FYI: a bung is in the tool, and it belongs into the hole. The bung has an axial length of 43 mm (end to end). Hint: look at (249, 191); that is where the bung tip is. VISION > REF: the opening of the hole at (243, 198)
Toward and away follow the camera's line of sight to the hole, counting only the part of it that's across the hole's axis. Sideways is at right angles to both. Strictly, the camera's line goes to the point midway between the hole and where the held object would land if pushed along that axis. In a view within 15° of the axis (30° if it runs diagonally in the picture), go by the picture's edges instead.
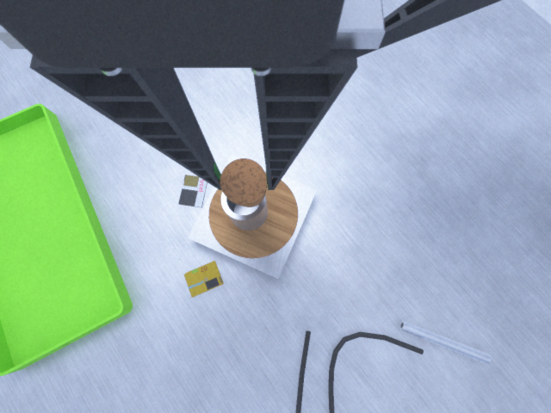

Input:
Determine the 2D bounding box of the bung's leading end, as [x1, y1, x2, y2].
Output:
[233, 175, 265, 207]
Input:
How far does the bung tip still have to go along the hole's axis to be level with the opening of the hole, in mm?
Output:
Hard to tell at this size: about 0 to 19 mm. A closer look would help.
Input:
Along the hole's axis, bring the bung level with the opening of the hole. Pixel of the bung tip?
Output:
(251, 196)
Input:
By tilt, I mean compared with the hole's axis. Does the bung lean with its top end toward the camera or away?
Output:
toward
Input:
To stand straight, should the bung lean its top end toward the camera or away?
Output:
away
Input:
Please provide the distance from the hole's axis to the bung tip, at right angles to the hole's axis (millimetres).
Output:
6.3 mm
